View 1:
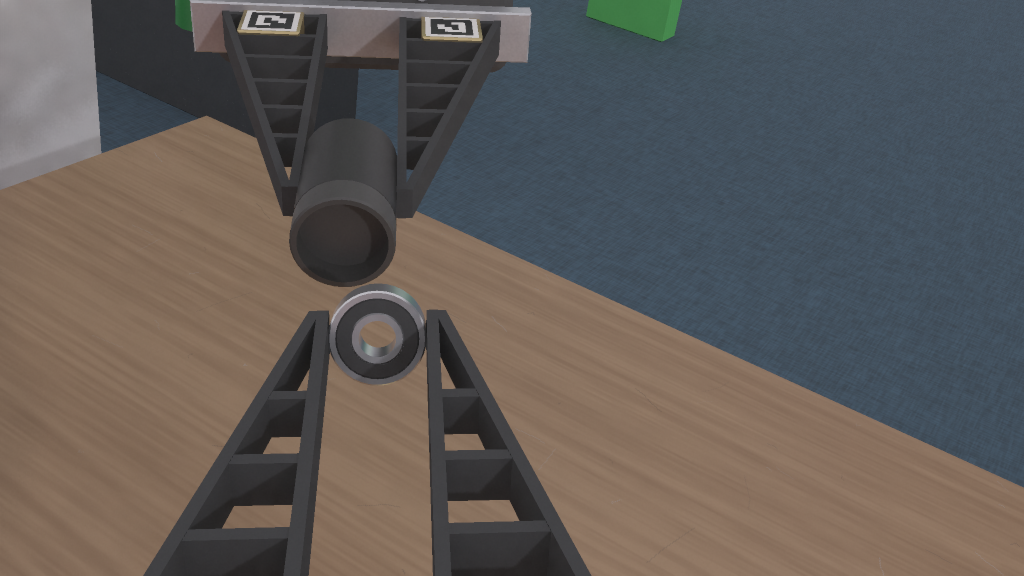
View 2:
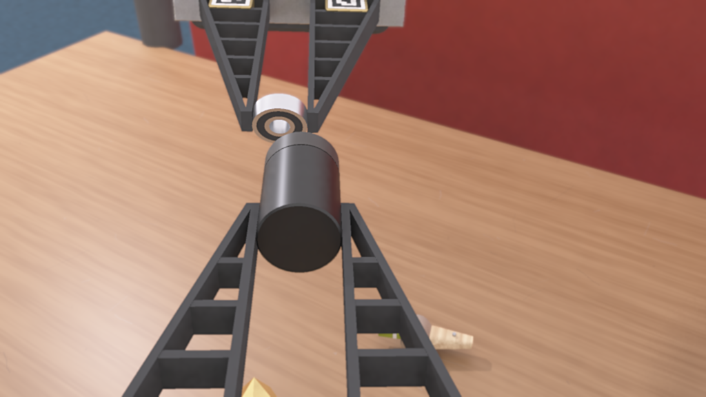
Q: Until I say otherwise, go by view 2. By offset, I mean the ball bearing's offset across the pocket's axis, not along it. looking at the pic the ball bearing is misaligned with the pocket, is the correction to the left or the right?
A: to the right

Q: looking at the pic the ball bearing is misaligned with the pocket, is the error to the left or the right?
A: to the left

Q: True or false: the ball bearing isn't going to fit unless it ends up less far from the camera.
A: True

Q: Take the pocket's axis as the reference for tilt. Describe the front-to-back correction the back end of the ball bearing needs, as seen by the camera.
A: Leaning away from the camera
